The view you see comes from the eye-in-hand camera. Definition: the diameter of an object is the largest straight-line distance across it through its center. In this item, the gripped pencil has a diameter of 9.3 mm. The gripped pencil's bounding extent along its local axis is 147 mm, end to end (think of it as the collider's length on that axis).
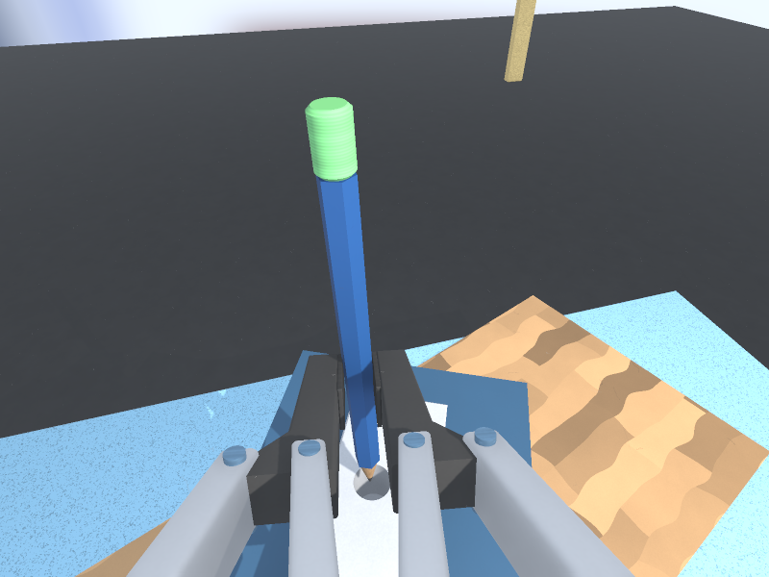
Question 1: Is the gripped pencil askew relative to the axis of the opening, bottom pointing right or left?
right
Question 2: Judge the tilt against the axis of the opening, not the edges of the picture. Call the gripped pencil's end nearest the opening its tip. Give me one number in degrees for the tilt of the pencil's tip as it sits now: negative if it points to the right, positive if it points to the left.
-2°
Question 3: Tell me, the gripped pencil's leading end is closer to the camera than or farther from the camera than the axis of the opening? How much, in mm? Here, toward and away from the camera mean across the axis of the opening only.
0.2 mm closer
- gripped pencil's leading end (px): (370, 480)
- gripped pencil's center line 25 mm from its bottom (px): (366, 445)
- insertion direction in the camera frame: [0.00, 0.76, 0.65]
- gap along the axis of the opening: 1.6 mm
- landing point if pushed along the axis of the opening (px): (370, 482)
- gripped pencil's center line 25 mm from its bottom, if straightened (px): (368, 445)
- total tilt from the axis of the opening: 2°
